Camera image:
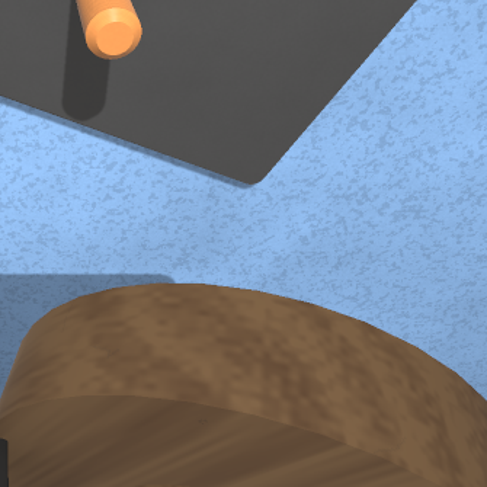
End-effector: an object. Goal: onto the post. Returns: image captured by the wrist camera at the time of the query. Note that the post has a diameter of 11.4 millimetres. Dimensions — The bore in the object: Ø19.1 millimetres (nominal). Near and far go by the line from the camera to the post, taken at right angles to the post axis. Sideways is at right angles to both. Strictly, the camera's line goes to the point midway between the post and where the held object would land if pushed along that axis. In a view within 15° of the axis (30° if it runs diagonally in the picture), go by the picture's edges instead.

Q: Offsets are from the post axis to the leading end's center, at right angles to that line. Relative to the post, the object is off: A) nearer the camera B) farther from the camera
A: B

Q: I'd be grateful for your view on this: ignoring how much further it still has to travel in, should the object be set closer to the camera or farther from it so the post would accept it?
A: closer

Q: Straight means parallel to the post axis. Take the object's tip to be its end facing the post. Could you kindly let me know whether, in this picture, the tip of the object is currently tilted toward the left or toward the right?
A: The tip is tilted toward the right.

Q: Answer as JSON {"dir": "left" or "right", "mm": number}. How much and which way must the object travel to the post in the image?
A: {"dir": "right", "mm": 1.4}

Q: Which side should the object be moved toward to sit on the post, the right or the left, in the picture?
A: right
